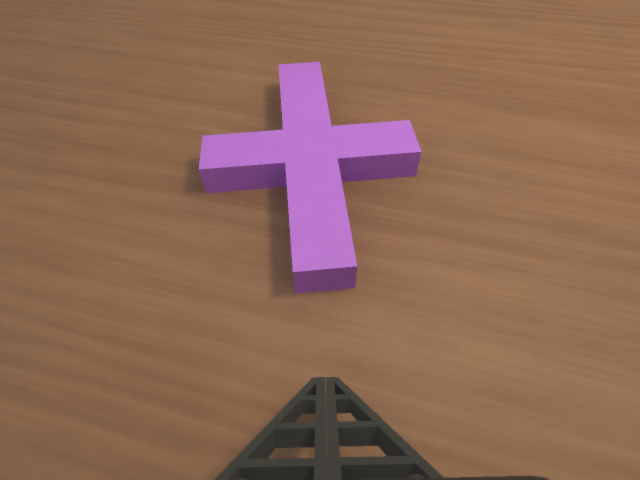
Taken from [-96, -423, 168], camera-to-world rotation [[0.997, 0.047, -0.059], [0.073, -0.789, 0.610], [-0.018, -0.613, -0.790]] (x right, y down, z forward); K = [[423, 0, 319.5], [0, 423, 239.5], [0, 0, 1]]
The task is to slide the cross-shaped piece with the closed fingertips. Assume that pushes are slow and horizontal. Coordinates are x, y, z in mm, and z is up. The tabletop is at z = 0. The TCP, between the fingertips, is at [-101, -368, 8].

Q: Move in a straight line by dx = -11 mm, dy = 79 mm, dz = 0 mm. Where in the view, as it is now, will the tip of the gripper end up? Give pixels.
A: [313, 222]

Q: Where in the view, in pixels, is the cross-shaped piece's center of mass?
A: [309, 156]

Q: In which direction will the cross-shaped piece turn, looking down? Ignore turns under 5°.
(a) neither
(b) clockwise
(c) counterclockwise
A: a
